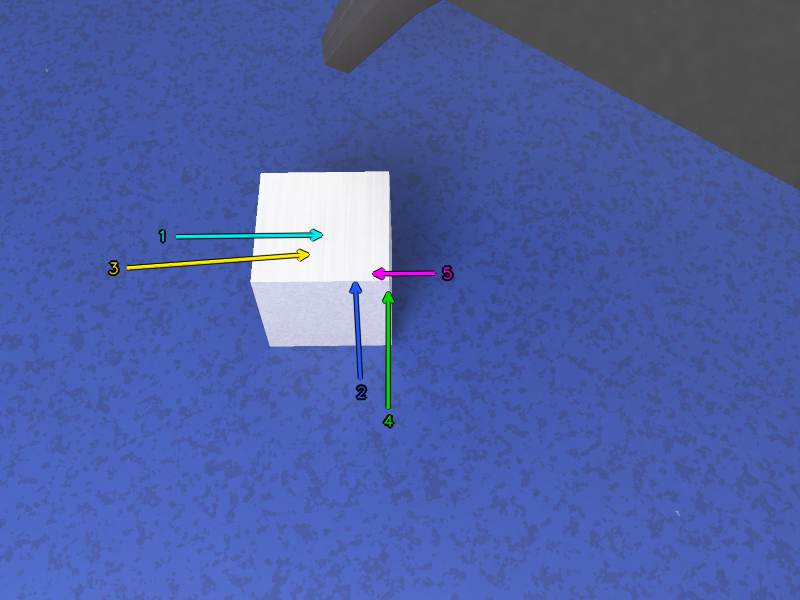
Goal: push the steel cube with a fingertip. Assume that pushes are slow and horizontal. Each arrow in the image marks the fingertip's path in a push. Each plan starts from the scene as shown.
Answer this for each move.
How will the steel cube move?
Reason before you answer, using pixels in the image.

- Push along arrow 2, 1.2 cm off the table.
Center of mass: [328, 261]
Path: [360, 378] to [355, 283]
Looking along the push, its line passes 0.9 cm right of the center of mass.
Pushing on the right turns it counterclockwise.
Answer: It slides, and turns counterclockwise by about 40° (seen from above).

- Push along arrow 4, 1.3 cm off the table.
Center of mass: [328, 261]
Path: [388, 407] to [388, 293]
Looking along the push, its line passes 2.2 cm right of the center of mass.
Pushing on the right turns it counterclockwise.
Answer: It slides, and turns counterclockwise by about 30° (seen from above).
